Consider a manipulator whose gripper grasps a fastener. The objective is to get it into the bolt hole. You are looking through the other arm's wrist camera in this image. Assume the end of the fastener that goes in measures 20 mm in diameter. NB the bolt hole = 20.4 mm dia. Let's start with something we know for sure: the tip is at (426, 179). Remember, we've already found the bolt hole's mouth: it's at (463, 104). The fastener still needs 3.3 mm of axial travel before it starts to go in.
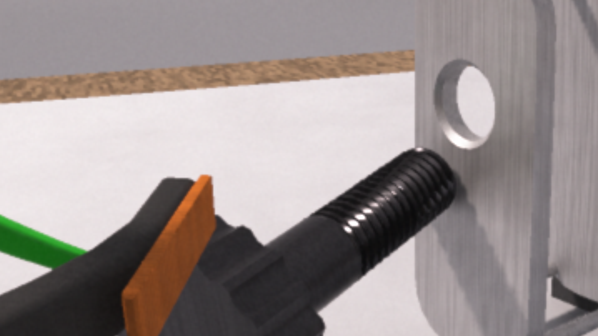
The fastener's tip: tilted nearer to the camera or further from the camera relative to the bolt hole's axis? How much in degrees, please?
Further, 15°
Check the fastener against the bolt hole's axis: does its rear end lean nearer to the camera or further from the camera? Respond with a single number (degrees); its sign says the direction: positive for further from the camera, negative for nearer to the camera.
-15
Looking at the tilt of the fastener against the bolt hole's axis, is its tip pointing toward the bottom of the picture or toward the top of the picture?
Up
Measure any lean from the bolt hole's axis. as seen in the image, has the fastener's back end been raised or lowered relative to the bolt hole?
it's been lowered.
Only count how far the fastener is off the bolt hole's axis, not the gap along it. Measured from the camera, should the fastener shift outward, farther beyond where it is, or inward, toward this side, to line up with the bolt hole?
Inward
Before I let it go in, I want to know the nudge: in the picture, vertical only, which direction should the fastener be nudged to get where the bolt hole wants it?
Up
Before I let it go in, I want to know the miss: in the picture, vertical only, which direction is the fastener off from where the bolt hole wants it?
Down
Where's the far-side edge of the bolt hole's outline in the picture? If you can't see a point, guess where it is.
(439, 110)
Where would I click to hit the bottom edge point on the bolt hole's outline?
(472, 142)
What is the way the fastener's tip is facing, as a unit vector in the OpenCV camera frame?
[0.50, -0.25, 0.83]
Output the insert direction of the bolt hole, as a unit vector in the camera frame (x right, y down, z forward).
[0.75, -0.10, 0.65]
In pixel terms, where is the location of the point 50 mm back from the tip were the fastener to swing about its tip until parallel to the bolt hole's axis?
(268, 218)
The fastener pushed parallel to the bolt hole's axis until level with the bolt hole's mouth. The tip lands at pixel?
(435, 176)
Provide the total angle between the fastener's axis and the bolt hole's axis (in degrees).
20°
